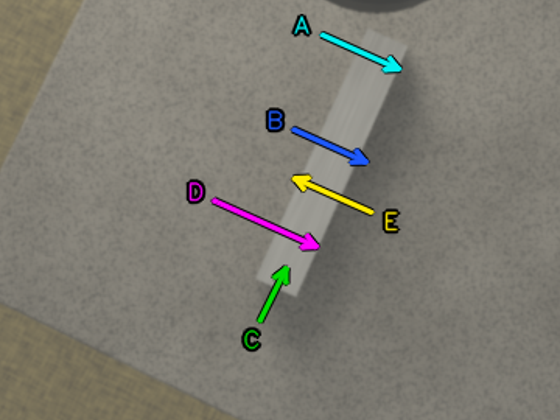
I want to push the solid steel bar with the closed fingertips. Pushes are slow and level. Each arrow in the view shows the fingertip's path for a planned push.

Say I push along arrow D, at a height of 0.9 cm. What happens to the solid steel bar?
It slides, and turns counterclockwise by about 20° (seen from above).

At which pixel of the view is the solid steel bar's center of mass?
[332, 160]

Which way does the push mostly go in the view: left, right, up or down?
right
